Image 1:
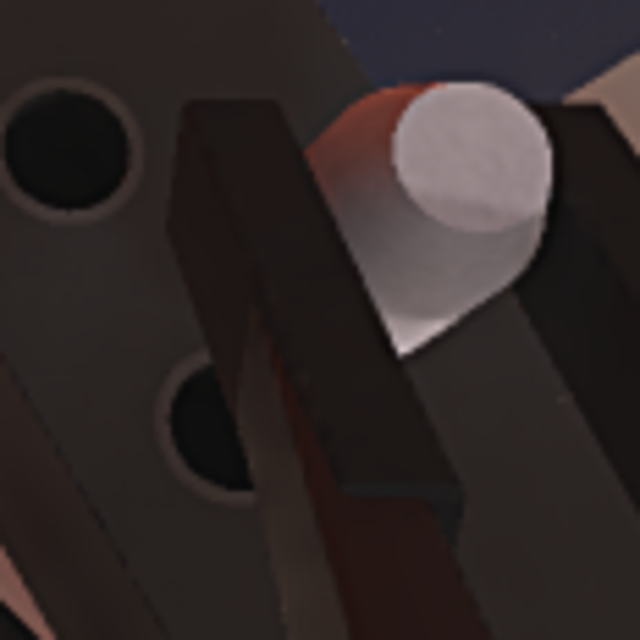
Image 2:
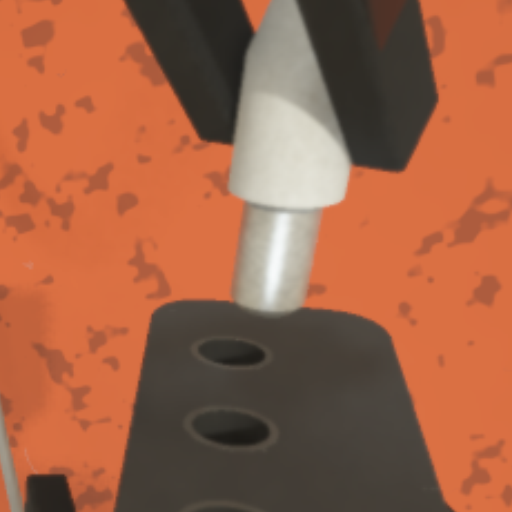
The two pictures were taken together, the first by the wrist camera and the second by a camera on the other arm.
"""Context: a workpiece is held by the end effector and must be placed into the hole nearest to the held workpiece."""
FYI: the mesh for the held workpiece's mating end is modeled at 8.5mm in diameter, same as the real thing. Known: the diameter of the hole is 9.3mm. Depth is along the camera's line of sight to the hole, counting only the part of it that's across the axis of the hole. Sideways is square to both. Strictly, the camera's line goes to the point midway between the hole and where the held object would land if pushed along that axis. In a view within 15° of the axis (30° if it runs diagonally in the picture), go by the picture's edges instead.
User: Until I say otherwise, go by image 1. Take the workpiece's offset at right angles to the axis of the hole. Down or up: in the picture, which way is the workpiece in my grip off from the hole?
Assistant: up

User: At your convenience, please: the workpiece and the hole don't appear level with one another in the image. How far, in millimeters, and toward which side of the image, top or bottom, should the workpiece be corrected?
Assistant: Toward the bottom, 4 mm

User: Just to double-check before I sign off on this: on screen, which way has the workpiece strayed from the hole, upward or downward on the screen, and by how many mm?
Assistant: Upward, 4 mm
